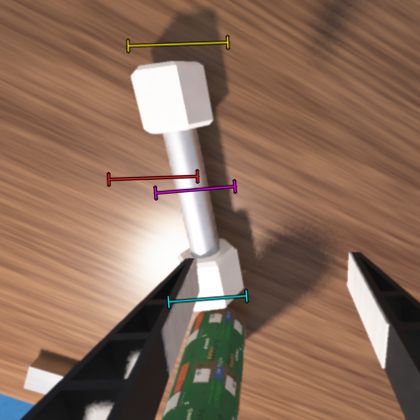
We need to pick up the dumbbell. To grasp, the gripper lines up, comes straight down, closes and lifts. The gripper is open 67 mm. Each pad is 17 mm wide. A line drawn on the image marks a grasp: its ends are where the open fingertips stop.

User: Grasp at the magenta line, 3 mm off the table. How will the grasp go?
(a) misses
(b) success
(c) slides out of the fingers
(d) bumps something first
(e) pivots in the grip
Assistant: b
